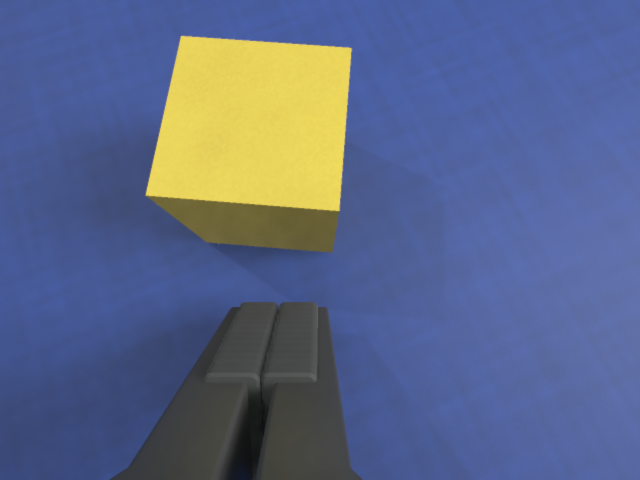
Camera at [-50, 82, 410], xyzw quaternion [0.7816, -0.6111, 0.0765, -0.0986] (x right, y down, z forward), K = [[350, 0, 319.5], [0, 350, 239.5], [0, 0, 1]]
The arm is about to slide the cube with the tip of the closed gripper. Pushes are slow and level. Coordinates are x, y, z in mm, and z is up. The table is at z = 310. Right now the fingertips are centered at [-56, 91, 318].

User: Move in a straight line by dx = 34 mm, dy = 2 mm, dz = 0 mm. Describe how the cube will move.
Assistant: It slides, and turns counterclockwise by about 15° (seen from above).
